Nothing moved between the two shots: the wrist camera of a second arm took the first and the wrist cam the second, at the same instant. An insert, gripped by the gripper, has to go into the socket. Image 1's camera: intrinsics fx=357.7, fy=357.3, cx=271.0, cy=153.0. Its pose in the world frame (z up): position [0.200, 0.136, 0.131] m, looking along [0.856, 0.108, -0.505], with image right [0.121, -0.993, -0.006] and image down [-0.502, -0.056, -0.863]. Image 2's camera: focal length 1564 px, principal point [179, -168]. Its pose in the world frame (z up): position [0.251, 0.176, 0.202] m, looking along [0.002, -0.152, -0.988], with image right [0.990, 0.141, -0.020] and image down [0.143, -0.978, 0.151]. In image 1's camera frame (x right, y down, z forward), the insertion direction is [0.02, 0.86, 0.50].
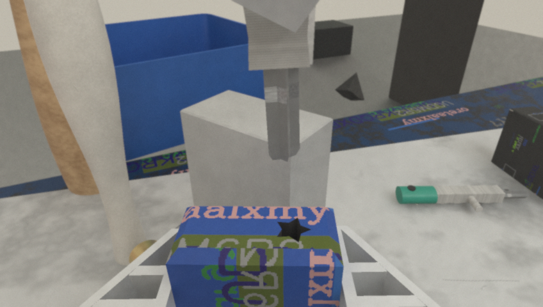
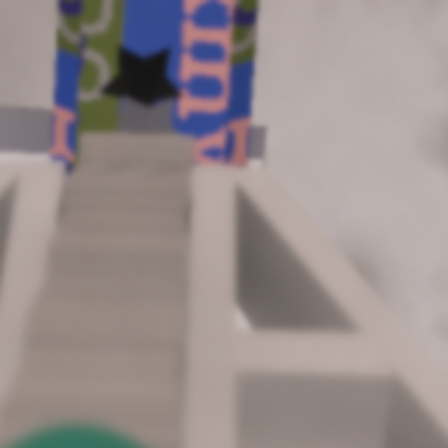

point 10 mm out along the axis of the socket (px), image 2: [136, 122]

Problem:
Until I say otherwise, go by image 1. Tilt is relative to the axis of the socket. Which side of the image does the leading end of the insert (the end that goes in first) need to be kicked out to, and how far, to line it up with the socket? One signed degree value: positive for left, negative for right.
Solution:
2°

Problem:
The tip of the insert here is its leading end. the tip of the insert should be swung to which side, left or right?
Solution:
left
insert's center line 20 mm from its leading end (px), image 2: [133, 229]
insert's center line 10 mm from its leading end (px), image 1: [280, 100]
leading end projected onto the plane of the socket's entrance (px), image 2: [156, 61]
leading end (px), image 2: [149, 125]
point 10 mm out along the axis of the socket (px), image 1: [292, 186]
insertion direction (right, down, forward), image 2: [0.02, -0.14, 0.99]
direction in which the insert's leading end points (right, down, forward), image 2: [0.03, -0.10, 0.99]
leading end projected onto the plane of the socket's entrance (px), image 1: [283, 225]

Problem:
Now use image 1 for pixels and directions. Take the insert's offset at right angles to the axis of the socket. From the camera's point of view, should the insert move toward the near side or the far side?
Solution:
Toward the near side.

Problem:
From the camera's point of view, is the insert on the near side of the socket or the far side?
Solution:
The far side.
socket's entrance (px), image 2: [142, 81]
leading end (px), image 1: [283, 155]
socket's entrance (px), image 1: [292, 229]

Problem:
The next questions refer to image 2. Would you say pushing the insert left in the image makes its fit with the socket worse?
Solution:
No

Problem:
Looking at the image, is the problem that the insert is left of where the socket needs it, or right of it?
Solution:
It's right of it.
